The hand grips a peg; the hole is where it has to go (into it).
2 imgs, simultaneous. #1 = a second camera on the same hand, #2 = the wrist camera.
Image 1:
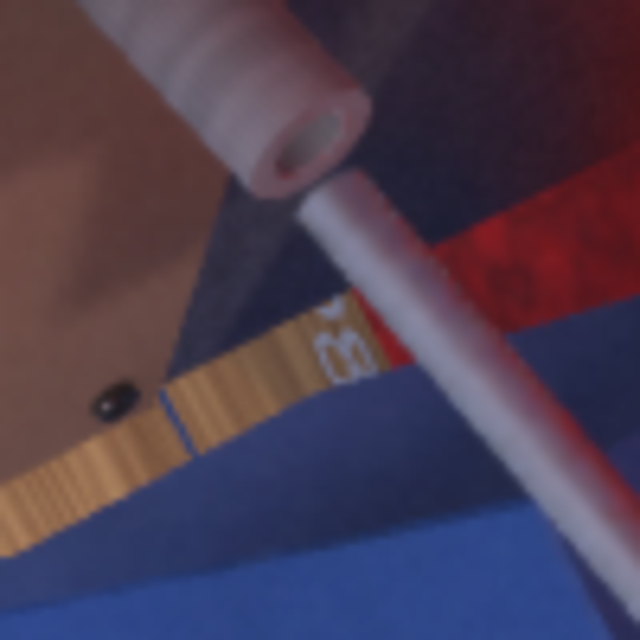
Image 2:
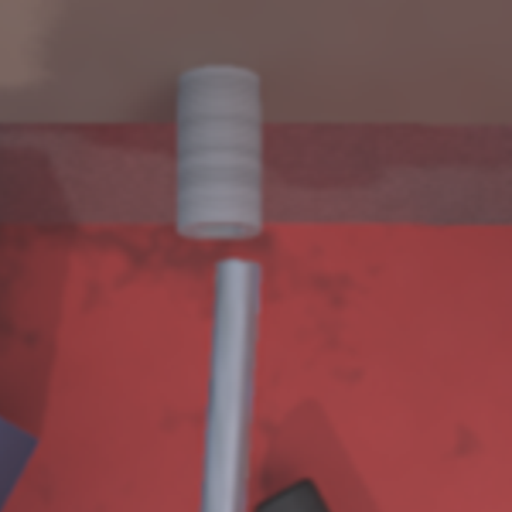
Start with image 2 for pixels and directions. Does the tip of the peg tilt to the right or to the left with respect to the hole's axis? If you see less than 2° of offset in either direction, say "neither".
right
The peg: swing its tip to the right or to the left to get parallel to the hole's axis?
left
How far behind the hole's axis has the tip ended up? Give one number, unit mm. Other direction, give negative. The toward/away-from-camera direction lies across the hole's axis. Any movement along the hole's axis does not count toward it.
-2.8
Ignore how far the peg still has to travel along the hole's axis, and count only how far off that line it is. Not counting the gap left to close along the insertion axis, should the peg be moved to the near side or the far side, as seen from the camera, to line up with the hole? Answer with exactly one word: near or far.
far
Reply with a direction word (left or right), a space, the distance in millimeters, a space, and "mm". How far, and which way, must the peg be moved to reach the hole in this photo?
left 2.0 mm
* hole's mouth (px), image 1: [311, 145]
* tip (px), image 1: [329, 193]
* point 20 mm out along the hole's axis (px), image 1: [540, 393]
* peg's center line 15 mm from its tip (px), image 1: [498, 394]
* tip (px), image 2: [239, 264]
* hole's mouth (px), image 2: [219, 230]
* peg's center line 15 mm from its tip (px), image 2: [229, 411]
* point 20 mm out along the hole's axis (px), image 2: [219, 422]
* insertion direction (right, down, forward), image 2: [0.00, -0.98, 0.21]
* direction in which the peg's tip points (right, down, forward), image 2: [0.07, -0.97, 0.21]
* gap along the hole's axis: 4.1 mm
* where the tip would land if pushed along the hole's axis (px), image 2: [238, 224]
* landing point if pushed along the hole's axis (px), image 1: [281, 141]
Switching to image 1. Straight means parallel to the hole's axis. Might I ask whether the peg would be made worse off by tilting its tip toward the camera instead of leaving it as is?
Yes
